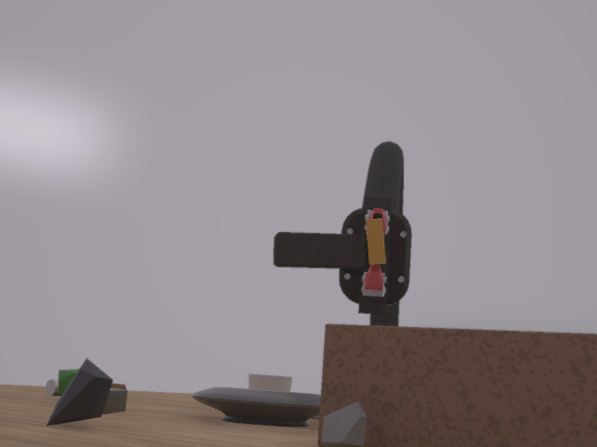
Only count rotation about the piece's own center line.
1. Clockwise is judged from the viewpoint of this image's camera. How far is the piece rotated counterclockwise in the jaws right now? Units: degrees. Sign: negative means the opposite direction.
8

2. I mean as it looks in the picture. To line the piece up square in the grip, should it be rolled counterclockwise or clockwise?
clockwise
